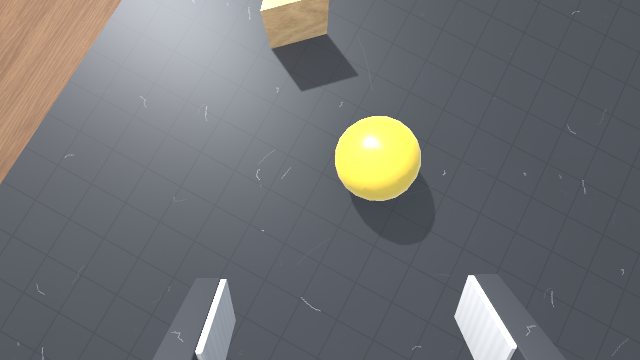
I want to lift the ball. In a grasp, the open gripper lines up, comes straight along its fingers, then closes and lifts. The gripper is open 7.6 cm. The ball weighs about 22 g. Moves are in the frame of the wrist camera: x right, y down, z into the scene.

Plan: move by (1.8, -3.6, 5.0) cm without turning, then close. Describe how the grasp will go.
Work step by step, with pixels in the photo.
Open fingertips: (297, 188) and (448, 186)
Their height above the table: 1.8 cm
Way in: clear.
The fingers overlap it by 1.5 cm from their tips.
Width at the pads: 3.8 cm
Once gripped, the pads press on it about 20° from head-on.
Weight: about 22 g
Center of mass: (376, 159)
The pads can hold that.
Answer: It's held firmly, and lifts cleanly.

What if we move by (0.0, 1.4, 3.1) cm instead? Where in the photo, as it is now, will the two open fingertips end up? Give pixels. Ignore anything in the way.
(253, 302) and (426, 299)

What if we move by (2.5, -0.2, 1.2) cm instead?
(308, 281) and (510, 279)

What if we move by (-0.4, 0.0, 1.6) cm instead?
(233, 282) and (429, 279)

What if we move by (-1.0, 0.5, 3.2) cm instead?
(231, 281) and (404, 278)

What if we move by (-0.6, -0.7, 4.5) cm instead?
(246, 247) and (403, 245)

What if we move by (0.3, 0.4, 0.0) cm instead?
(241, 311) and (469, 307)
